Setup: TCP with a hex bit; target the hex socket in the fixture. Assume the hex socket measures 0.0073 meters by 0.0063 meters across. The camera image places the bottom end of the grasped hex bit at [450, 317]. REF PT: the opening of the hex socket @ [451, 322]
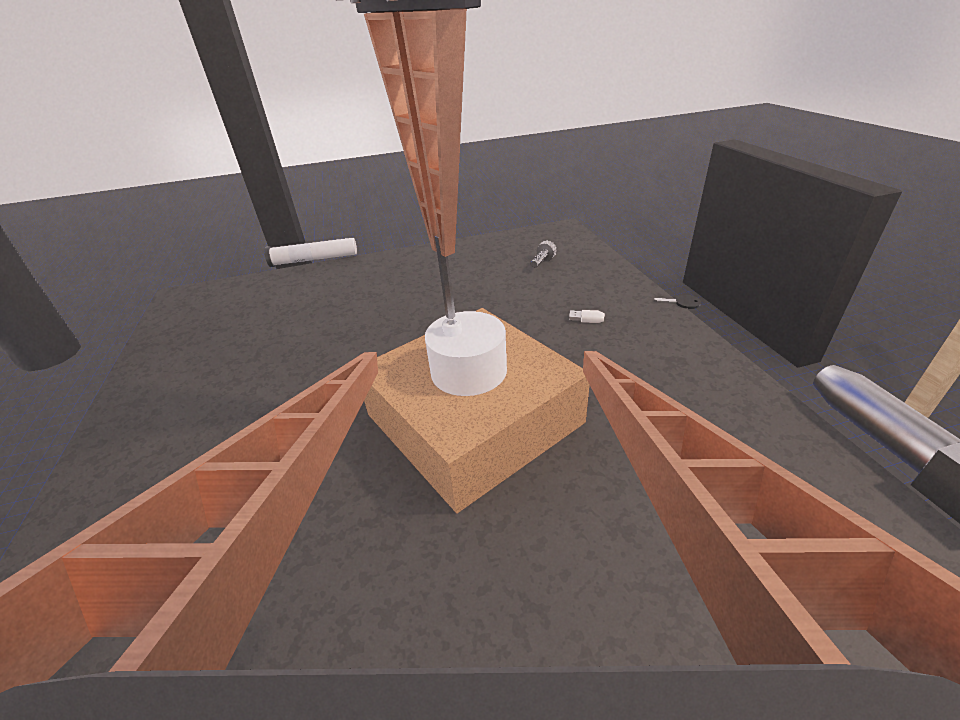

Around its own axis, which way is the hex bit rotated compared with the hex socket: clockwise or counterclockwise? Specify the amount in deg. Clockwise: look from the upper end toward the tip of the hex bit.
Hard to tell from this view: somewhere between 36 deg clockwise and 10 deg counterclockwise. A closer look or another angle would help.

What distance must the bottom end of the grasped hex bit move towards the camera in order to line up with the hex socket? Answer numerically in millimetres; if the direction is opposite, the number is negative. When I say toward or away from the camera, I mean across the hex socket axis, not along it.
+1.1

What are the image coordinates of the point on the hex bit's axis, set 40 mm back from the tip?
[443, 265]

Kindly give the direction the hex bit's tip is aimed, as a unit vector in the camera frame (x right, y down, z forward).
[0.07, 0.78, 0.62]

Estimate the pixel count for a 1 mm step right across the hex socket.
1.4

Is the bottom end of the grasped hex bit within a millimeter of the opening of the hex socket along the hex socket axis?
No

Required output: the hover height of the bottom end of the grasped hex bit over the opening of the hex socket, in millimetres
3.4 mm

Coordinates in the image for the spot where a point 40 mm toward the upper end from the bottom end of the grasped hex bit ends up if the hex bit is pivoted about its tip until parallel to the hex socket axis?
[444, 264]
